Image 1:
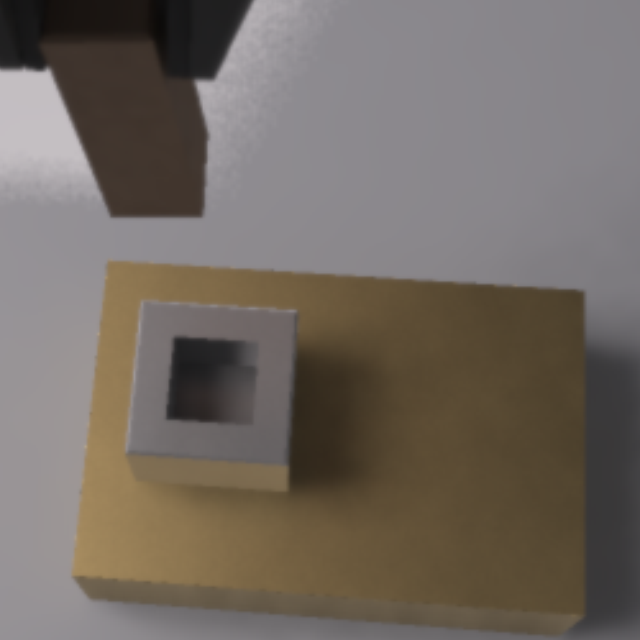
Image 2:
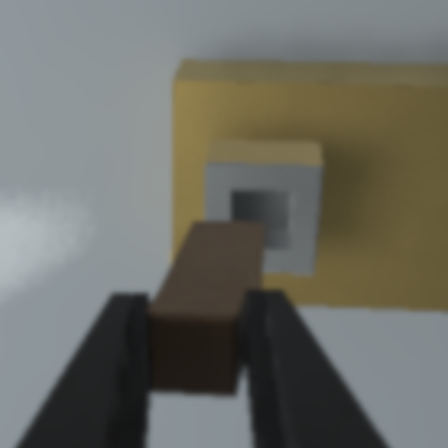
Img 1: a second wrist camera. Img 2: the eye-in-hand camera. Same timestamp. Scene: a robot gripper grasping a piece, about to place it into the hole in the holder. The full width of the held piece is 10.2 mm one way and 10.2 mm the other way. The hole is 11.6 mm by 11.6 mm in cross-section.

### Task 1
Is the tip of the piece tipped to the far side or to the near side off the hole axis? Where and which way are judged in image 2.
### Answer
far side
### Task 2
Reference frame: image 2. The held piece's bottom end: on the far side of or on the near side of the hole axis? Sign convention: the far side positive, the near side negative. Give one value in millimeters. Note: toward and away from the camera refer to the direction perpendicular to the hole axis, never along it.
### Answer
-10.0
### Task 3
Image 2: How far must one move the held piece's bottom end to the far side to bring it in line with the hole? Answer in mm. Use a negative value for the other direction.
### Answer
+10.0
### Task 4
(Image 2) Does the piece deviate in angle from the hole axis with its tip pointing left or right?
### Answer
right
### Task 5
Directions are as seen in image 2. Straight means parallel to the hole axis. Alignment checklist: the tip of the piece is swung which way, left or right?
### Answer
right
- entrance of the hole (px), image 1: (212,380)
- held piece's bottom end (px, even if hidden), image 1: (160,177)
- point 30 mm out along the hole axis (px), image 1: (202,307)
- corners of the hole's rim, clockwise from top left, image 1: (173,336), (259,341), (252,425), (165,419)
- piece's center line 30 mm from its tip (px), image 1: (113,32)
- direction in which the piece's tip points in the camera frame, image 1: [0.12, 0.40, 0.91]
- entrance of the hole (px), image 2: (261,219)
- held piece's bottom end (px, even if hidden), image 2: (229,253)
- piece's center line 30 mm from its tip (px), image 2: (200,333)
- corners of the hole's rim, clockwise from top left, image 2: (231,189), (294,191), (290,249), (229,247)
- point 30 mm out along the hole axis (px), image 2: (259,281)
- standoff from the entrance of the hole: 44.2 mm
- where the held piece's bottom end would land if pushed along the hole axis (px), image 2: (237,167)
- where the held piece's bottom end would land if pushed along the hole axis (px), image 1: (183,307)
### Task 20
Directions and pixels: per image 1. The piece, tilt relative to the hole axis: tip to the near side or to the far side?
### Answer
near side
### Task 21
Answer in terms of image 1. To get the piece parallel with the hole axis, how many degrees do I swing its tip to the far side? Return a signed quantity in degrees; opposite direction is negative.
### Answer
+4
